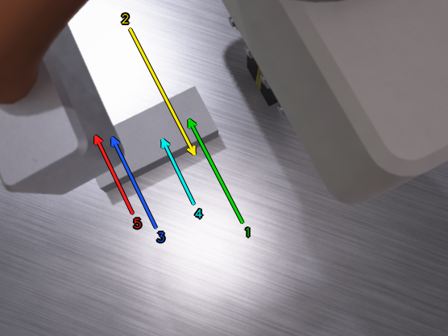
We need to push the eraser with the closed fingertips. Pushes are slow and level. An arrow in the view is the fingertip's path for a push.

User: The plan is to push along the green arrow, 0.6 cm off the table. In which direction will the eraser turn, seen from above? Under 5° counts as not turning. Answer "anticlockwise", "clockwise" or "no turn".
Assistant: anticlockwise
